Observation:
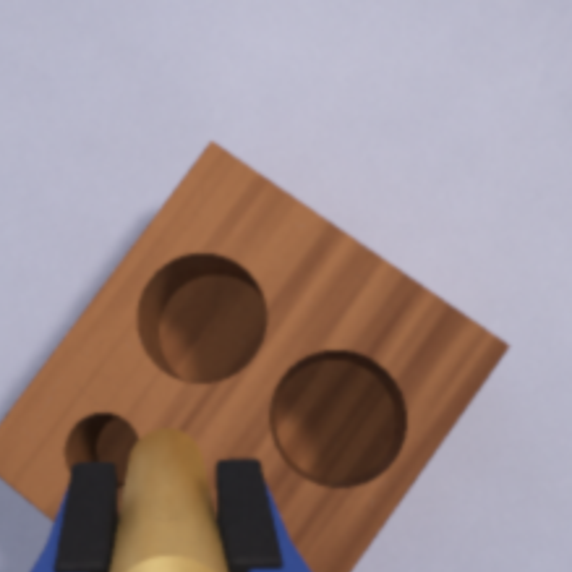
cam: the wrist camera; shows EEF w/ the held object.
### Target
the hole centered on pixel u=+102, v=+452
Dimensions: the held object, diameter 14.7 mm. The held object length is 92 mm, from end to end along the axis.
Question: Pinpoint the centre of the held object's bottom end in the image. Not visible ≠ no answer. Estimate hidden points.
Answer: (166, 464)
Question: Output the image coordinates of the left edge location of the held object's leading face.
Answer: (138, 464)
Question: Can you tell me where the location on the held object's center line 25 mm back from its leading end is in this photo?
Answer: (166, 492)
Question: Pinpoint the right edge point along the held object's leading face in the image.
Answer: (194, 463)
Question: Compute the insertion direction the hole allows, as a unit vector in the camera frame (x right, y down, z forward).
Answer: [0.13, 0.19, 0.97]
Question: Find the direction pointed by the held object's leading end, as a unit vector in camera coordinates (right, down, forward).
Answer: [-0.01, 0.04, 1.00]
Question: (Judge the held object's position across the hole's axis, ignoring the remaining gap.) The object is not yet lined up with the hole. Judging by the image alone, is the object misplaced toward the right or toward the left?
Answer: Toward the right
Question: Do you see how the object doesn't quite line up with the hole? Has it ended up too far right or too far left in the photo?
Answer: It's ended up too far right.
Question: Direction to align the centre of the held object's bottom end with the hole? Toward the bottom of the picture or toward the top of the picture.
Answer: Up
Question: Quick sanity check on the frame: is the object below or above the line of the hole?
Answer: Below
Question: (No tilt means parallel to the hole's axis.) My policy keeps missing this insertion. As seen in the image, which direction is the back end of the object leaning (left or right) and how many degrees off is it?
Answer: Right, 8 degrees
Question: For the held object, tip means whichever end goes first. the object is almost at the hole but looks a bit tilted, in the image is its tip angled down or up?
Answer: its tip is angled up.
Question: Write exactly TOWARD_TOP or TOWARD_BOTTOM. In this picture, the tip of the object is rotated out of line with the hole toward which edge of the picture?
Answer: TOWARD_TOP
